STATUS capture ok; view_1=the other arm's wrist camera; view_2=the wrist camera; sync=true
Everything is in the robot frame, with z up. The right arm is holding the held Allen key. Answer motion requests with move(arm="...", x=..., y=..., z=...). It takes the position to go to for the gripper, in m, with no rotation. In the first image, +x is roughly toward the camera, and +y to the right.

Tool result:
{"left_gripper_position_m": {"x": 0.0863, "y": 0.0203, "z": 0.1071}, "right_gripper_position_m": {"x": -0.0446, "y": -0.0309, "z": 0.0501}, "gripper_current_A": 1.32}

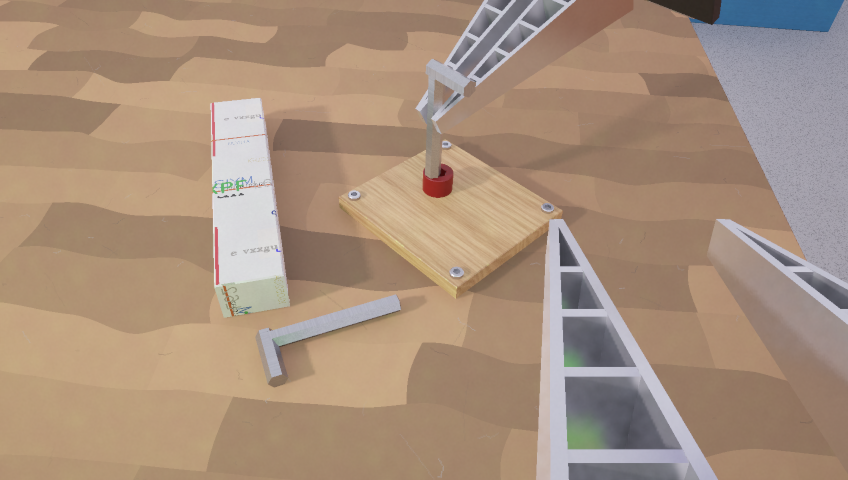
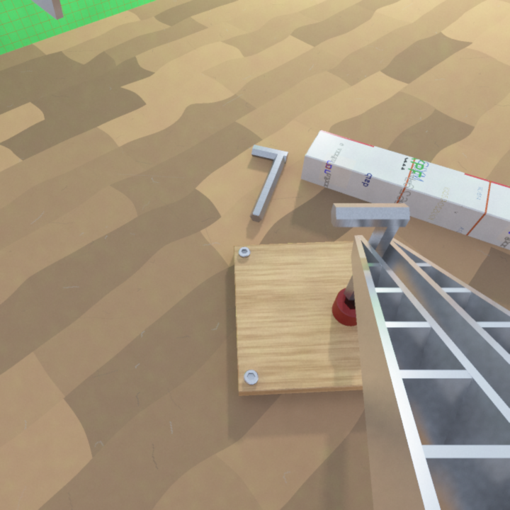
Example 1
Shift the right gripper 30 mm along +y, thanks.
move(arm="right", x=-0.0446, y=-0.0009, z=0.0501)
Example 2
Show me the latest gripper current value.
1.32 A
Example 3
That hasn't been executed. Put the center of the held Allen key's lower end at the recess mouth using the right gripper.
move(arm="right", x=-0.0473, y=-0.0283, z=0.0499)
